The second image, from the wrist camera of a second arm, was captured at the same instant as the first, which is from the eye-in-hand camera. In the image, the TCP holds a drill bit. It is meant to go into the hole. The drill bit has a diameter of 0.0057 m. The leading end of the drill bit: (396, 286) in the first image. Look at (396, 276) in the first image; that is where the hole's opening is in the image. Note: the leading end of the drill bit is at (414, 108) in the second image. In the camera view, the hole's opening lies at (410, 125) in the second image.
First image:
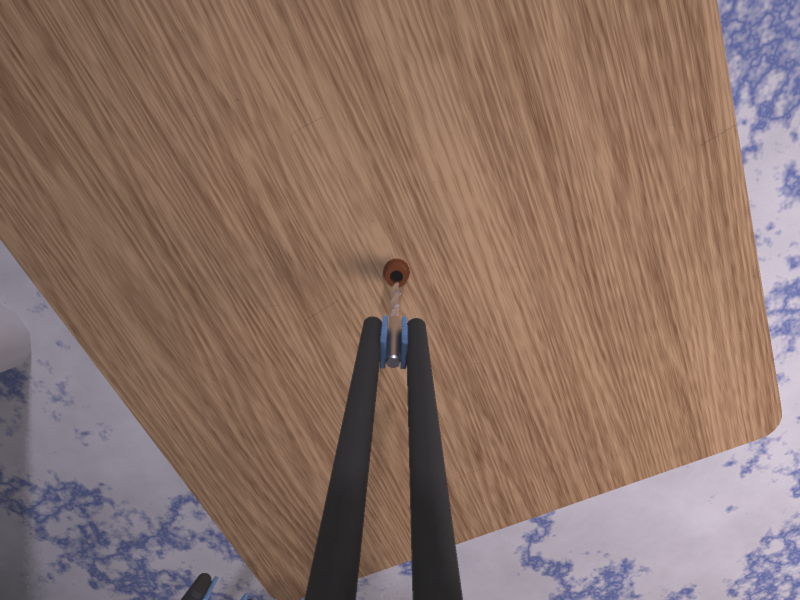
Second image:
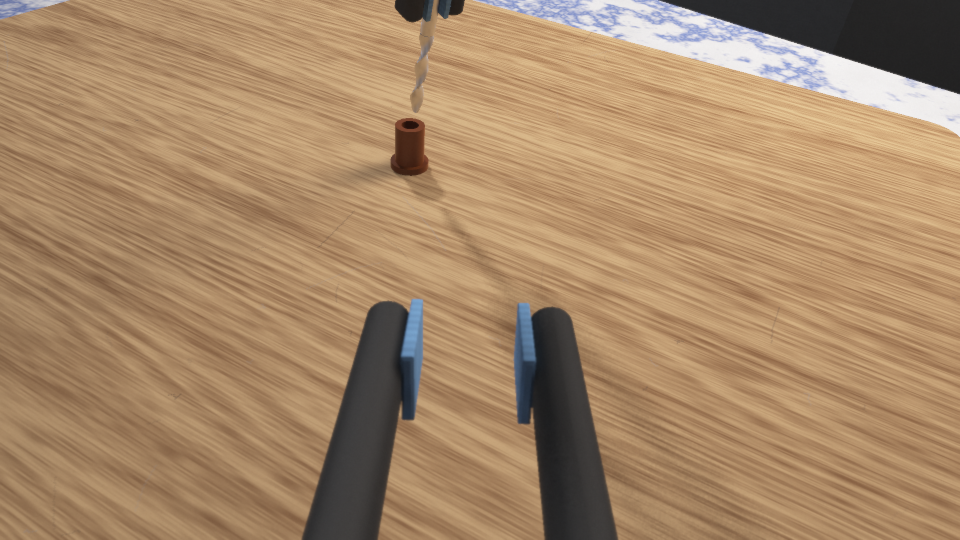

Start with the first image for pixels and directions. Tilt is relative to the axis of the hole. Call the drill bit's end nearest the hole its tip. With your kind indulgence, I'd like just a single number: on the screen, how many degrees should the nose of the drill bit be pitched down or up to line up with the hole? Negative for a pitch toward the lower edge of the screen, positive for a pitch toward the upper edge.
-13°

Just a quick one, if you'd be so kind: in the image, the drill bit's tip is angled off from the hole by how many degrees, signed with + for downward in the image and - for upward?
-13°

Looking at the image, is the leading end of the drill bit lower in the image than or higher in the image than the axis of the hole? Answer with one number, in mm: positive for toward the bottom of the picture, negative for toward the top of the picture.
3.7

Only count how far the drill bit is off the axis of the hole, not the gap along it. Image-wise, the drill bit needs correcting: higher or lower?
Higher
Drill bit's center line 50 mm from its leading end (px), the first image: (394, 339)
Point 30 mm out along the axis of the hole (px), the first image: (396, 287)
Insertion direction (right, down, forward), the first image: [-0.01, -0.24, 0.97]
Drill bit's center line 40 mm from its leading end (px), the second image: (428, 23)
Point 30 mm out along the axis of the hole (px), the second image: (411, 57)
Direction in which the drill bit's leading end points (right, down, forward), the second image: [-0.20, 0.63, 0.75]
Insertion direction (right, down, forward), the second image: [-0.08, 0.78, 0.63]
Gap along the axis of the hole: 9.3 mm
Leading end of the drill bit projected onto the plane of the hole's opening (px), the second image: (414, 128)
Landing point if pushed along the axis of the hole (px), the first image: (396, 283)
